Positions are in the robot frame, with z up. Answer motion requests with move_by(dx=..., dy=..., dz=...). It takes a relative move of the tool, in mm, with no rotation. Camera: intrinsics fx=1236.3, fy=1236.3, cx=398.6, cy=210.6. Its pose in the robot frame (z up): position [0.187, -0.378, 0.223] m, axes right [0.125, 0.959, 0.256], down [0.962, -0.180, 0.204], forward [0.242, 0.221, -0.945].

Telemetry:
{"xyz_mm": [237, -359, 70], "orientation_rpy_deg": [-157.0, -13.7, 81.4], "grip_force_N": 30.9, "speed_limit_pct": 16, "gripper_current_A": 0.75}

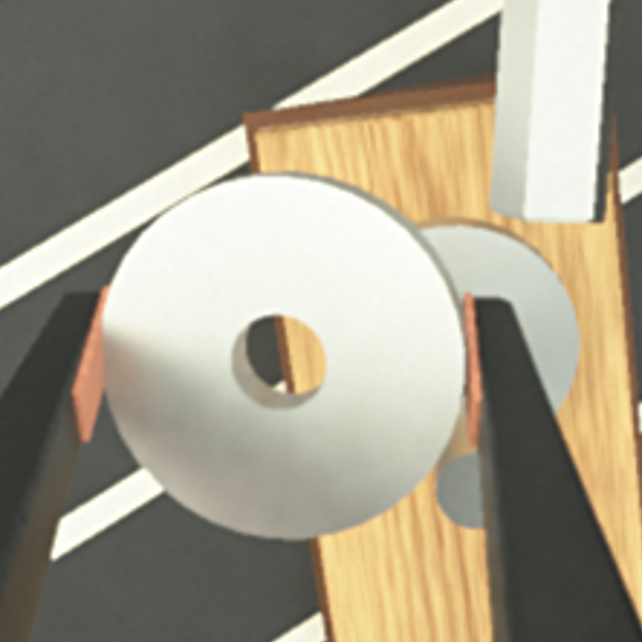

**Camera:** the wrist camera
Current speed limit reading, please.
16%
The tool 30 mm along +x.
move_by(dx=30, dy=0, dz=0)
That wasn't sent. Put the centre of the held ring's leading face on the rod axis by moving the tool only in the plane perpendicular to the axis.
move_by(dx=25, dy=21, dz=5)
